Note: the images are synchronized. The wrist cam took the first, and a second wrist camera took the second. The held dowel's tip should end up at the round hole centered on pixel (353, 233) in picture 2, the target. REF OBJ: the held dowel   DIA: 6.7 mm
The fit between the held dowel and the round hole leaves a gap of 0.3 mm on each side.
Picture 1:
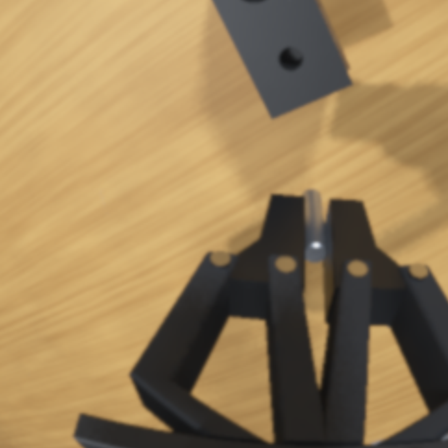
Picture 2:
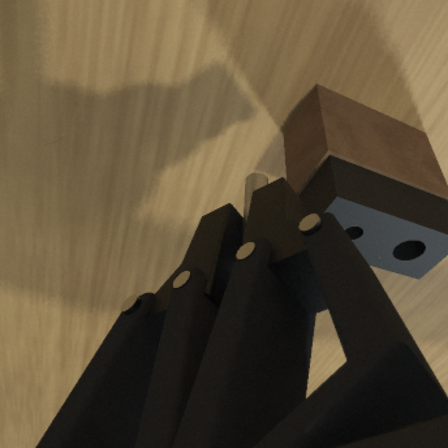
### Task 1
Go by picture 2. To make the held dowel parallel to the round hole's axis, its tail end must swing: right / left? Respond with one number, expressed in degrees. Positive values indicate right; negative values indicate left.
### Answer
1.3
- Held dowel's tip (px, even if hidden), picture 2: (257, 180)
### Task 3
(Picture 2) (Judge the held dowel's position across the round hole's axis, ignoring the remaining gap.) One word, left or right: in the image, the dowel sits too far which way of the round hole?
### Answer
left
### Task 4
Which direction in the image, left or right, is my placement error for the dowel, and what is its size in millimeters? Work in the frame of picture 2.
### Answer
Left, 28.4 mm
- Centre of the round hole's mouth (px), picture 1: (290, 59)
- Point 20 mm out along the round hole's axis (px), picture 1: (290, 77)
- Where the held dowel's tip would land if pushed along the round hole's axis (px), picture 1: (310, 190)
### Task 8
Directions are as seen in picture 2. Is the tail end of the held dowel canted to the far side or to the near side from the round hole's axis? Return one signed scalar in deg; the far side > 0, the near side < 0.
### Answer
-1.1
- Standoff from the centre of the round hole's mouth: 4.0 mm
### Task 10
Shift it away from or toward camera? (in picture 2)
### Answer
Away
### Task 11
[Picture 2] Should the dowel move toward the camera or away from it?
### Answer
away
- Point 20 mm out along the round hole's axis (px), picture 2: (362, 281)
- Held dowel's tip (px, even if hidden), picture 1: (310, 196)
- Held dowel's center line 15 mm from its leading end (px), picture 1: (313, 224)
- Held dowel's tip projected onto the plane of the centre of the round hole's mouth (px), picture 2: (256, 170)
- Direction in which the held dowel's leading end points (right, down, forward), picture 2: [-0.07, -0.68, 0.73]
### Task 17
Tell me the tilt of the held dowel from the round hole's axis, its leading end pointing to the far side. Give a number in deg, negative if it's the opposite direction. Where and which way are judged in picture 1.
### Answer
-1.6
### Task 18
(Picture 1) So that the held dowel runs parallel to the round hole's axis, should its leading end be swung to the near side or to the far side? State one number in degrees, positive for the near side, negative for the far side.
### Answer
-1.6
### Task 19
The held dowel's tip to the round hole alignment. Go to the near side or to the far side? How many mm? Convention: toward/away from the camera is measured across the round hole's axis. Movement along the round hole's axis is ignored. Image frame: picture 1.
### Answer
44.5 mm to the near side
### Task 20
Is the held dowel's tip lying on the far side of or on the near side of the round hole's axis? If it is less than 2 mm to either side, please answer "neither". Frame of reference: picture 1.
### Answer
Far side
